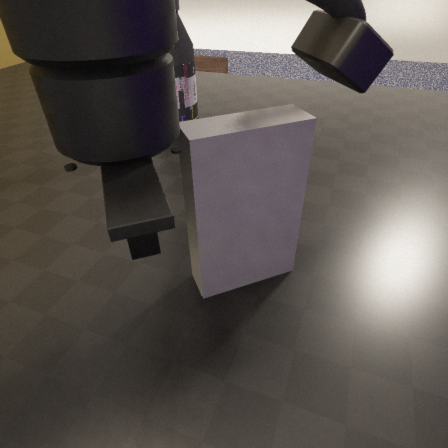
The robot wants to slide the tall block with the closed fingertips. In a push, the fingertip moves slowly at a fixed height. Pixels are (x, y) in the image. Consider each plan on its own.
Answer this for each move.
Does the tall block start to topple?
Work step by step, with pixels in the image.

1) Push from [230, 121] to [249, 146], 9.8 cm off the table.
Center of mass: [244, 208]
The push is 9.8 cm up, and the edge of the base is 1.2 cm past the center of mass.
Tipping takes table friction over about 0.1, and most tables have more.
Answer: Yes

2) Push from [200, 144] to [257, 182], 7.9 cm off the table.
Center of mass: [244, 208]
The push is 7.9 cm up, and the edge of the base is 1.2 cm past the center of mass.
Tipping takes table friction over about 0.2, and most tables have more.
Answer: Yes
